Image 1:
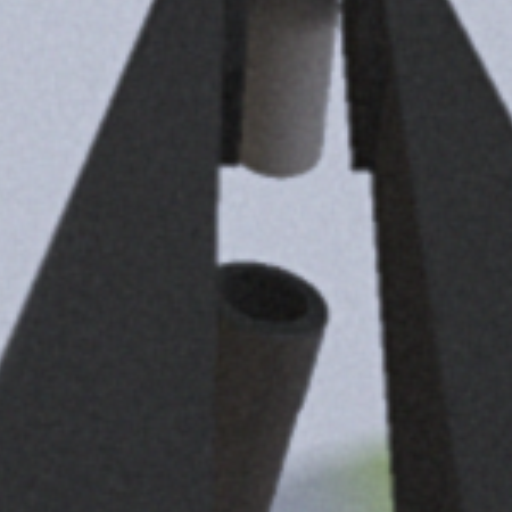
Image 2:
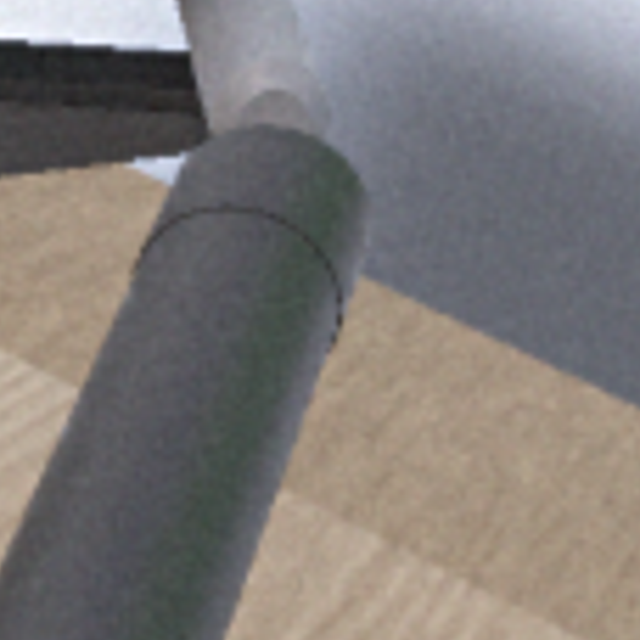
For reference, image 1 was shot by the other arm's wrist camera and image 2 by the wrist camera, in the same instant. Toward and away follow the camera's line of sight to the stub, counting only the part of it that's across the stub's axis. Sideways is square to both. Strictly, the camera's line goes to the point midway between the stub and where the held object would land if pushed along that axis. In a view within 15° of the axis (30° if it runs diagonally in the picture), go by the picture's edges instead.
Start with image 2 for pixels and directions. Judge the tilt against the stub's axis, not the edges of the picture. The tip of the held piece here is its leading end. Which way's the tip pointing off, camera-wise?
Toward the camera.

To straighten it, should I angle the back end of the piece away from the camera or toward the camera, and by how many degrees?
Toward the camera, 2 degrees

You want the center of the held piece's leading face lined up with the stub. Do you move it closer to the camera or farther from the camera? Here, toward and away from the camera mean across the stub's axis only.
farther

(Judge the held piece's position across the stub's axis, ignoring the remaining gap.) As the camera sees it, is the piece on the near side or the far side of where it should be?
the near side

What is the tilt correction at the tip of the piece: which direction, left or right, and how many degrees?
Left, 20°

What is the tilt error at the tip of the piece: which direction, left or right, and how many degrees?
Right, 20°
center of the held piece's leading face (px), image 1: (265, 296)
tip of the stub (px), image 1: (276, 158)
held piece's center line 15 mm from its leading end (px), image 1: (229, 428)
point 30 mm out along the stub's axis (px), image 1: (256, 376)
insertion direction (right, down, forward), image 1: [0.05, -0.77, -0.64]
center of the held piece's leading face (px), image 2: (269, 218)
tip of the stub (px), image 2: (272, 126)
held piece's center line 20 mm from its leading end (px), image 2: (193, 404)
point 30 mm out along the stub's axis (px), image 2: (332, 316)
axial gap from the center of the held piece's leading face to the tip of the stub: 15.8 mm
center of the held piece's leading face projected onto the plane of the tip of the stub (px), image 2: (242, 125)
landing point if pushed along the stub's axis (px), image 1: (276, 174)
